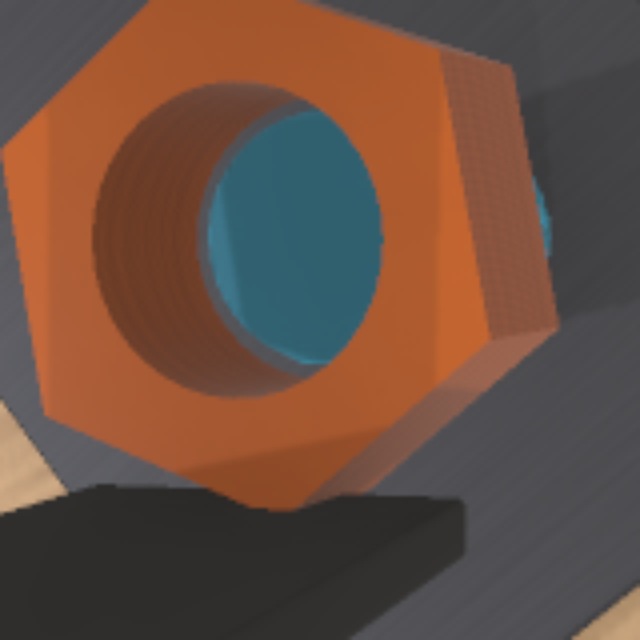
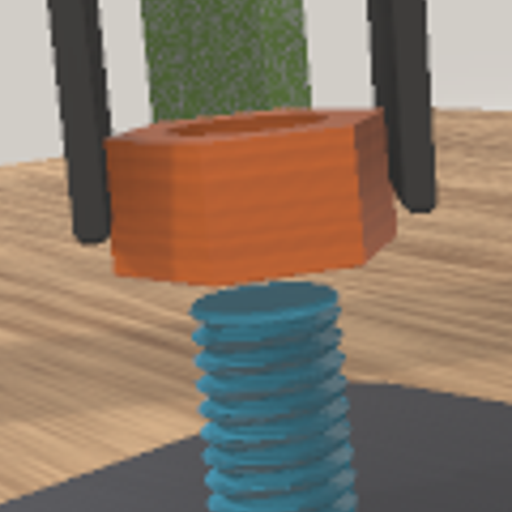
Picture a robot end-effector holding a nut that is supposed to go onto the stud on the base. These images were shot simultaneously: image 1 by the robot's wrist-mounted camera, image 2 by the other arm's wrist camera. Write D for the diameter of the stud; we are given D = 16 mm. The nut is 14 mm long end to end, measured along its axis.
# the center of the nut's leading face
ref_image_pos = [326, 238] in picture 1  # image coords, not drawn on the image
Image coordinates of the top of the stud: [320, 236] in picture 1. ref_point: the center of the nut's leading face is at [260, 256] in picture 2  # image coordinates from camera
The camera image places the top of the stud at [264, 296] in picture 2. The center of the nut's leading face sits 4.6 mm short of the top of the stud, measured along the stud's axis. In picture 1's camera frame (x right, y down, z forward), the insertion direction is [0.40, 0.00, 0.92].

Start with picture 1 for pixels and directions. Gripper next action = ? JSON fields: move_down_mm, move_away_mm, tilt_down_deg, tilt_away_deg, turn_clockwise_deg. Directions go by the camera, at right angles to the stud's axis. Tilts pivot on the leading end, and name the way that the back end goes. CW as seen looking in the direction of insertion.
{"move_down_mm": -0.1, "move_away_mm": 2.2, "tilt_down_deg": 0, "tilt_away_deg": 0, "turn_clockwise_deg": 0}
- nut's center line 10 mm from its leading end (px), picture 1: [259, 239]
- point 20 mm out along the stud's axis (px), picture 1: [180, 236]
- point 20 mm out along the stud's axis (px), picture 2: [246, 104]
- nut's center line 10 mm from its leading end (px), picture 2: [250, 159]
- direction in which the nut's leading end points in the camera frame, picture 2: [0.08, 0.99, 0.13]
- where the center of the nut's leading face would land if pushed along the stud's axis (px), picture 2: [264, 301]
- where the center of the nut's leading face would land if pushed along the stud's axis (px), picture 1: [354, 238]
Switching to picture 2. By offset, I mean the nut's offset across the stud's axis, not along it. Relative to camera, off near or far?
Near
